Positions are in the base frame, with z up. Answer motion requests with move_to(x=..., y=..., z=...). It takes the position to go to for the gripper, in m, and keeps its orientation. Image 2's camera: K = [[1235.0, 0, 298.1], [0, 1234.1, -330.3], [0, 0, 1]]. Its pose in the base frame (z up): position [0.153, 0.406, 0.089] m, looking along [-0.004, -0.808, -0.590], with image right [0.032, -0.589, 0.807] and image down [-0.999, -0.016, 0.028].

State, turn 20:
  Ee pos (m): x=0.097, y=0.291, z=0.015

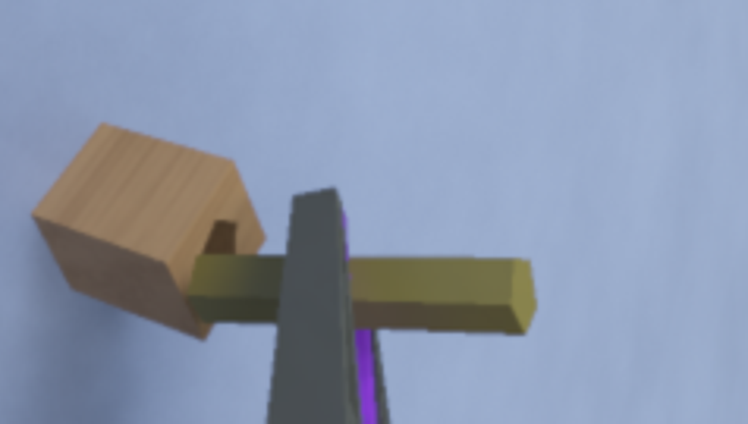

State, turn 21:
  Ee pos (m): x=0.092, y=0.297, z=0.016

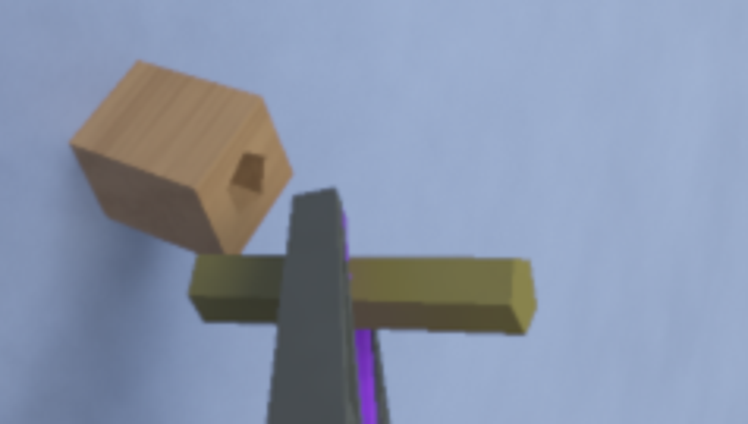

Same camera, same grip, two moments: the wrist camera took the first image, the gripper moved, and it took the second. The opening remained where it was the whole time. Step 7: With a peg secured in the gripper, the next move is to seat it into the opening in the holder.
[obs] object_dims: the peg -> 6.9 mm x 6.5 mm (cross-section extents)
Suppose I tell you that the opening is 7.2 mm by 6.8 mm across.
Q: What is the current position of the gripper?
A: x=0.092, y=0.297, z=0.016
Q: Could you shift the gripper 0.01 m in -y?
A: move_to(x=0.092, y=0.287, z=0.016)
